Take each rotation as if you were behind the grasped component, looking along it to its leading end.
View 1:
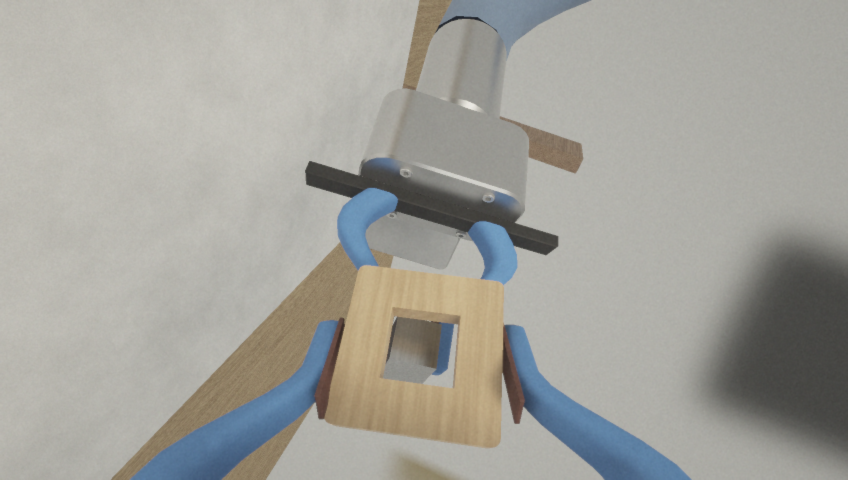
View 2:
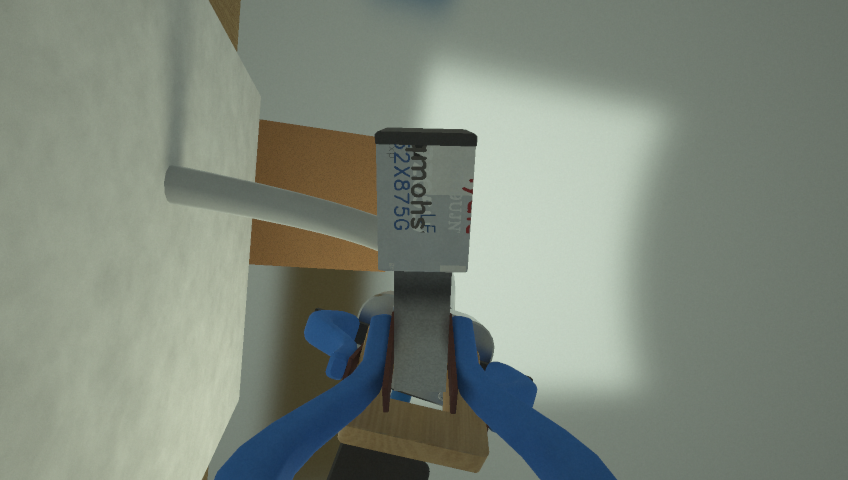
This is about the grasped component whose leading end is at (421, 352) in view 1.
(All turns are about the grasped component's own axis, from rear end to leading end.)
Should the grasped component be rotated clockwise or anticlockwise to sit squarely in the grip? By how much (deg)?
6 deg anticlockwise
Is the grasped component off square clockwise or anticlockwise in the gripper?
clockwise
